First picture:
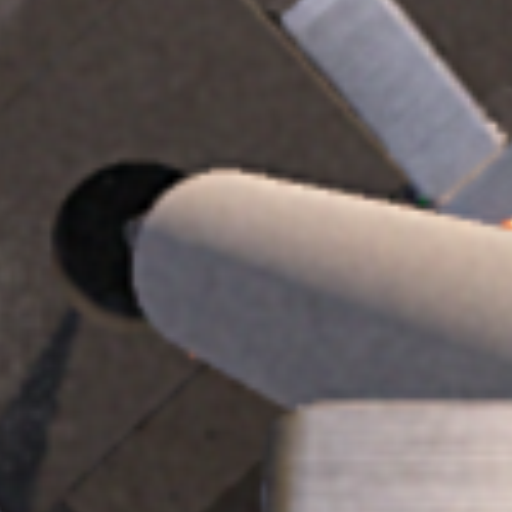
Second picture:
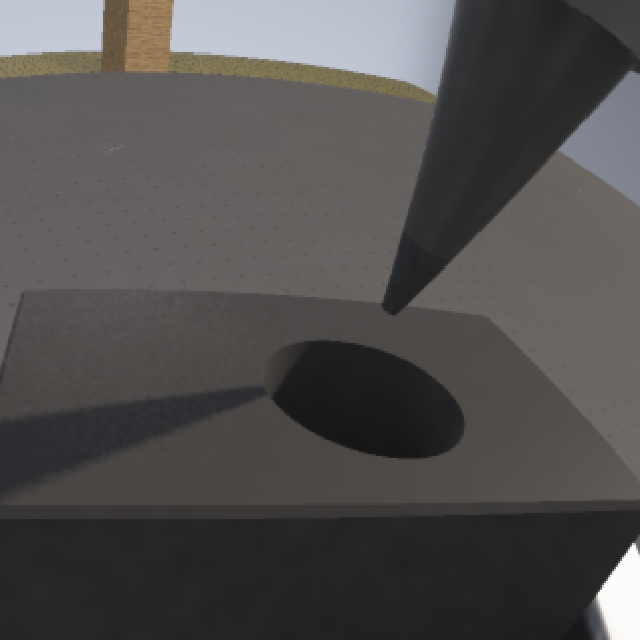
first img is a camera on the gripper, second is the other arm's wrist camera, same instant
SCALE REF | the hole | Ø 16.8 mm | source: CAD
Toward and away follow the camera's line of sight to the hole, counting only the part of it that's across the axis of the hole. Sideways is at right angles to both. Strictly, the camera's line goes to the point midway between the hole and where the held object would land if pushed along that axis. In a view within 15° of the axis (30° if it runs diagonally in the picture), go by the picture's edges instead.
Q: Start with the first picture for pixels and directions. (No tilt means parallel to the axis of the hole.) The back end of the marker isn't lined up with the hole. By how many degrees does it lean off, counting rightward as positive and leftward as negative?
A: +16°
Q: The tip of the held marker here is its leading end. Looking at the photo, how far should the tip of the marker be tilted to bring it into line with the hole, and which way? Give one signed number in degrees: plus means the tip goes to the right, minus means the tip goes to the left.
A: 16°
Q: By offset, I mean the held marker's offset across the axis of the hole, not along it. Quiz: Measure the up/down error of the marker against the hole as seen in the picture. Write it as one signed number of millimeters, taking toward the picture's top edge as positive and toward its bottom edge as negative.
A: +2.3 mm
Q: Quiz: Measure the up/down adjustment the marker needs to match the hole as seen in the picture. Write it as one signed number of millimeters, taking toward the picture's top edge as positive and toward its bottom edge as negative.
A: -2.3 mm
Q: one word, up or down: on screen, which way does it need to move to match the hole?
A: down
